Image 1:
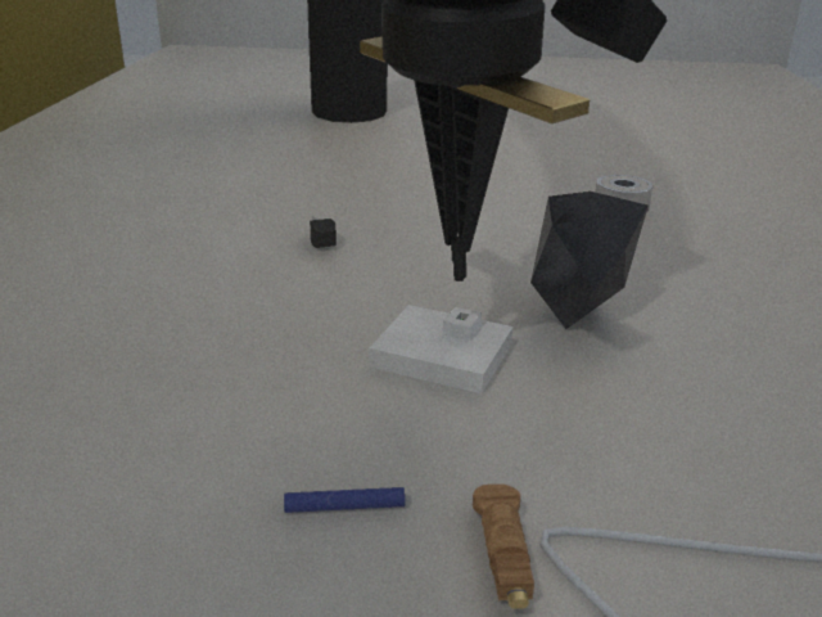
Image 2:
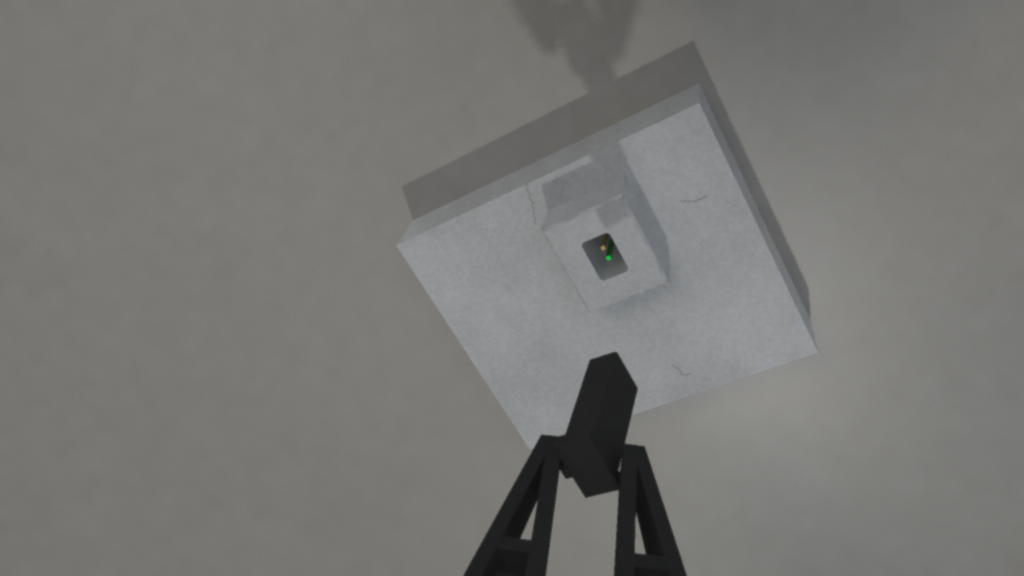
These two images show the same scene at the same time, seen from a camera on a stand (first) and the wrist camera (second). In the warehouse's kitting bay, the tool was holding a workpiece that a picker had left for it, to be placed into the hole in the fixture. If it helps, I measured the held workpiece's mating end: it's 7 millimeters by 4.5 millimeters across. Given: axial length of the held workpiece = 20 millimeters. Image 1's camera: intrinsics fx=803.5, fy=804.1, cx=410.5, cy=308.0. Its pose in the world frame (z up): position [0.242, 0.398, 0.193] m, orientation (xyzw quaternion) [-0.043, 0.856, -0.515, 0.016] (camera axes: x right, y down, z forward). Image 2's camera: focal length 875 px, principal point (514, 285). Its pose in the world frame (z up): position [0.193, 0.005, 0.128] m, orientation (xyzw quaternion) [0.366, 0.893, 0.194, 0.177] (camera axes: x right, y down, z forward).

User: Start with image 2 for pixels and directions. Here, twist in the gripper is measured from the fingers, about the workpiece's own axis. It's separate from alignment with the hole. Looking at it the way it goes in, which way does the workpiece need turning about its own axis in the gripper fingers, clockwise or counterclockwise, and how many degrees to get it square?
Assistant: 31.7° clockwise
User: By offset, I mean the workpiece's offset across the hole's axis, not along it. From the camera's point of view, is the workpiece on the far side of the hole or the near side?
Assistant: The far side
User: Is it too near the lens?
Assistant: No
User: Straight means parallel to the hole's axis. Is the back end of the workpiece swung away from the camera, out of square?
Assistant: Yes
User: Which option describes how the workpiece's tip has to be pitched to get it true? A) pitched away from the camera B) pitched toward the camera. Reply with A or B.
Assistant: A
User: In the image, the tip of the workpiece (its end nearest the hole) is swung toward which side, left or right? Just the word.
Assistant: right
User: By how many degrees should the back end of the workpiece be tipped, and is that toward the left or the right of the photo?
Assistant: 4.7°, toward the right.
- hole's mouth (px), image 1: (462, 316)
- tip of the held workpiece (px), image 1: (460, 278)
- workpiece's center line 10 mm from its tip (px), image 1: (459, 259)
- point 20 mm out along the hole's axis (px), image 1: (464, 280)
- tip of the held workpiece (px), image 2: (613, 373)
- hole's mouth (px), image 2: (605, 257)
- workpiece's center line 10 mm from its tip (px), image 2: (601, 418)
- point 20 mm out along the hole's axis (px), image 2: (592, 320)
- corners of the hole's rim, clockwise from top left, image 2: (580, 243), (608, 231), (629, 270), (601, 281)
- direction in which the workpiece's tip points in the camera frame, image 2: [0.26, -0.50, 0.83]
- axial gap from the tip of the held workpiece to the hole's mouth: 24.1 mm
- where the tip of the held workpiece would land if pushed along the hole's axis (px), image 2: (625, 291)
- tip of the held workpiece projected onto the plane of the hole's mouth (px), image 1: (458, 322)
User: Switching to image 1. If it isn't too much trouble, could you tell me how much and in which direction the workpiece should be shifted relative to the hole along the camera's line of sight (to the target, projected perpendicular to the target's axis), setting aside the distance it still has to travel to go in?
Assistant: 6.7 mm away from the camera
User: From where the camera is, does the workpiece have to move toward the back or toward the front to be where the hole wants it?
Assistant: back
